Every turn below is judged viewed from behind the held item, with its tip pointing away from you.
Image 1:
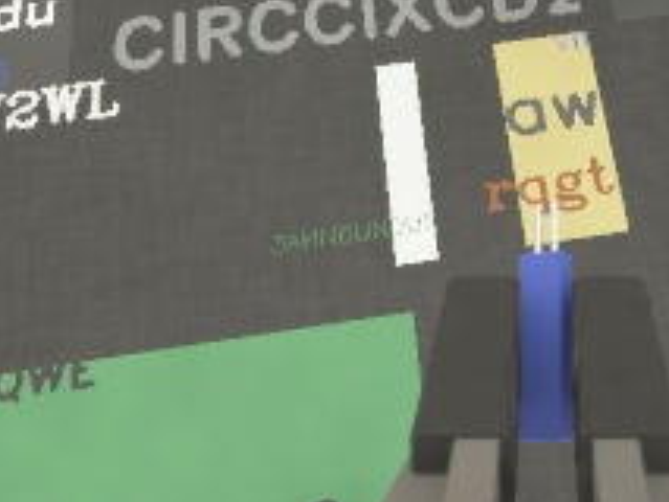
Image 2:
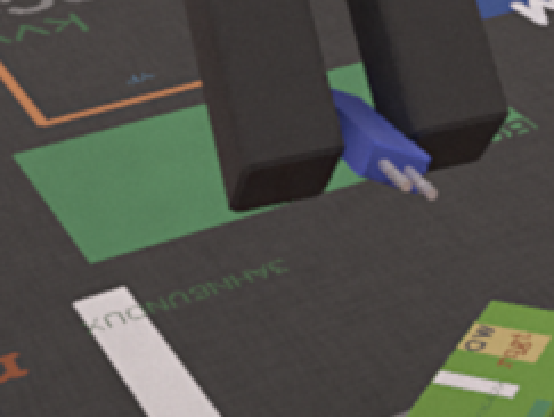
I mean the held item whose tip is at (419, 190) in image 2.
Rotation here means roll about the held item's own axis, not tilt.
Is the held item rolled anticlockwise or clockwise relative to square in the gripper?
Anticlockwise
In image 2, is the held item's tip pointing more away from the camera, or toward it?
Toward
